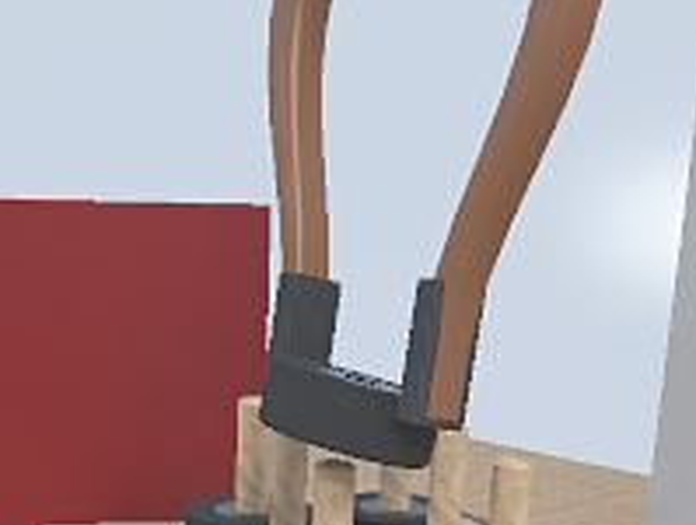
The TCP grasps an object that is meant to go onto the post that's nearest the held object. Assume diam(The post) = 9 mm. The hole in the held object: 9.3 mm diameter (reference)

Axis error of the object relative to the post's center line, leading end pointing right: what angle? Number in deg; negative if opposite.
-13.0

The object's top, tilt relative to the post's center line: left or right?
right

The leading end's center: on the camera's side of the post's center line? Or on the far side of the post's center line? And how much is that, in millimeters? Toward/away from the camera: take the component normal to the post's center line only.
Hard to tell from this view: somewhere between 9 mm to the camera's side and 7 mm to the far side. A closer look or another angle would help.

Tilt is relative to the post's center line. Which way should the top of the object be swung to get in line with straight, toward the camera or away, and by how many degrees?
Toward the camera, 3.3°

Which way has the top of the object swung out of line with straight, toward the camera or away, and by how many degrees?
Away from the camera, 3.3°
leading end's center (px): (342, 442)
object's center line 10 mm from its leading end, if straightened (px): (344, 395)
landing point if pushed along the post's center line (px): (341, 463)
